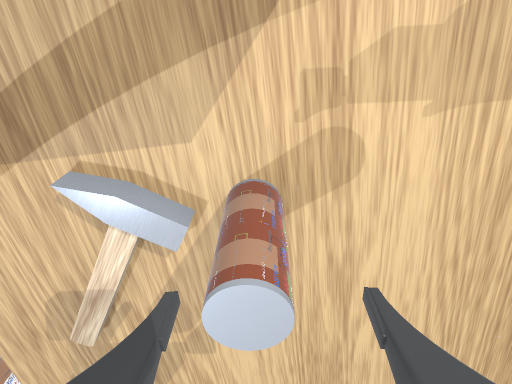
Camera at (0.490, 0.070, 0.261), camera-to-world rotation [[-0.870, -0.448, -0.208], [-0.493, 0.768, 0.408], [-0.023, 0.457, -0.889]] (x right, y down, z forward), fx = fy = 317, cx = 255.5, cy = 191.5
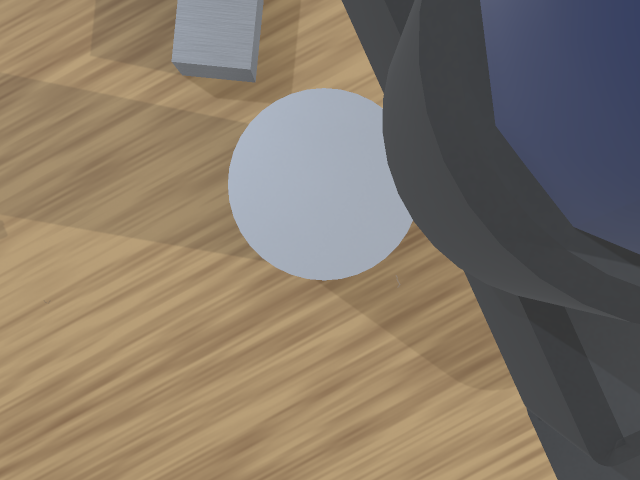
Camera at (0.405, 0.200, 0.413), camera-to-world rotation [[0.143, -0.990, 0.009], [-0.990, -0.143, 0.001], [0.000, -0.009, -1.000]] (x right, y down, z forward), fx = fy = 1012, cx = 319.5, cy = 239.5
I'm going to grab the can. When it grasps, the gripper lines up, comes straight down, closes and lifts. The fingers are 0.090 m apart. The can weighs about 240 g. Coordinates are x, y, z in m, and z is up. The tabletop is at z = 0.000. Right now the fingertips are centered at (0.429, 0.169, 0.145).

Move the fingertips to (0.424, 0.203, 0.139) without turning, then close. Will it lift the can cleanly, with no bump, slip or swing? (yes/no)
no

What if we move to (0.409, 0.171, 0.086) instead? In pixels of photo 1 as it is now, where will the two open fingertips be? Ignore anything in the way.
(225, 243) and (358, 239)

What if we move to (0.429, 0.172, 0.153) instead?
(172, 312) and (362, 309)

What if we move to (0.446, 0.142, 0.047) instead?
(203, 162) and (328, 157)

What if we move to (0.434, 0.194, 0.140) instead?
(154, 315) and (322, 312)

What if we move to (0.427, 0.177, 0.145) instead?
(176, 307) and (355, 304)

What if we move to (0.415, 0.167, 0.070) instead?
(222, 223) and (350, 219)

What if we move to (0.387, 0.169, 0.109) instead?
(254, 278) and (400, 274)
